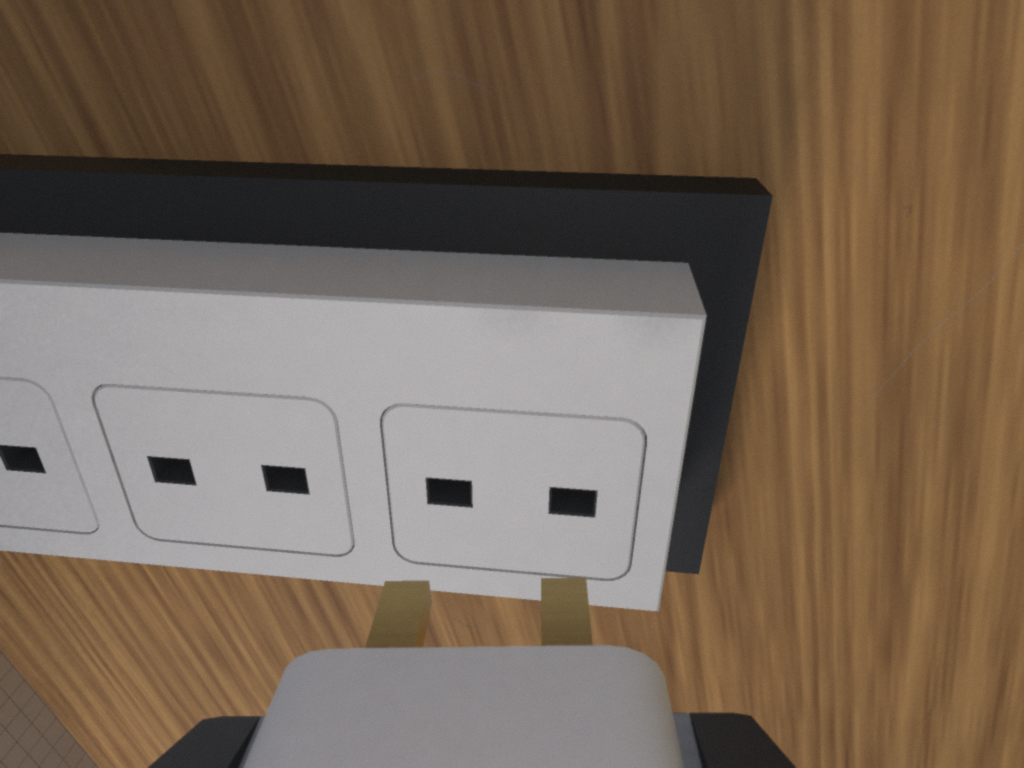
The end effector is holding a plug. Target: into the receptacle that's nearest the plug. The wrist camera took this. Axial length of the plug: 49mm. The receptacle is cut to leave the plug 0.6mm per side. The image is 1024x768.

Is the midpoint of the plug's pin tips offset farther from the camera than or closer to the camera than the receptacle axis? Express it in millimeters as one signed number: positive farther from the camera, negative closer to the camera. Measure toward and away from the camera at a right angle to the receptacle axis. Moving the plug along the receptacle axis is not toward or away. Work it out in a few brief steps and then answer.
Leading end at [486, 587], receptacle at [510, 497]
Gap along the axis ≈ 25.2 mm
Pushed straight in, it lands at [507, 480]
Its miss has a component of 16.4 px closer to the camera
Scale that way ≈ 4.5 px/mm
Offset = 16.4 / 4.5 = 3.6 mm
Final answer: -3.6
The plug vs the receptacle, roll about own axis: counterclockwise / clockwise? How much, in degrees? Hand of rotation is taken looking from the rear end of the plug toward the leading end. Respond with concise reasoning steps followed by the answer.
Across its leading end, its midline runs from [387, 589] to [586, 586]
Matched to the receptacle, that would run from [386, 584] to [585, 591]
So it's rolled about 4° counterclockwise
Final answer: 4° counterclockwise
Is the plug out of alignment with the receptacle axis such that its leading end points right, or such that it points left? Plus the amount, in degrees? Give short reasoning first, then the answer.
Leading end at [486, 587]
20 mm back along its center line: [473, 708]
If it were straight, that would be at [460, 716]
The difference has a component of 11.5 px right
At about 8.66 px/mm, that's 11.5 / 8.66 = 1.3 mm
Its rear end leans asin(1.3 / 20) = 4° that way, so its leading end points left
Final answer: 4° left
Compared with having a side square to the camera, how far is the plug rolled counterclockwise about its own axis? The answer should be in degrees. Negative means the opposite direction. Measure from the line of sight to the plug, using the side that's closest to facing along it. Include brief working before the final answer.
Across its leading end, its midline runs from [387, 589] to [586, 586]
Square to the camera, that would run from [386, 578] to [585, 597]
So it's rolled about 8° counterclockwise
Final answer: +8
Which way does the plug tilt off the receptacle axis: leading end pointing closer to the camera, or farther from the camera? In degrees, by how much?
5° farther
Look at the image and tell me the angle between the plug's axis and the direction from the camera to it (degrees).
42
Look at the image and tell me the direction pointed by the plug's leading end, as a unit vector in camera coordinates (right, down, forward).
[0.03, -0.42, 0.91]
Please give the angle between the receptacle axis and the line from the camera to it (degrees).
39
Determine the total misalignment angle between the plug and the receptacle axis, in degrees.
6
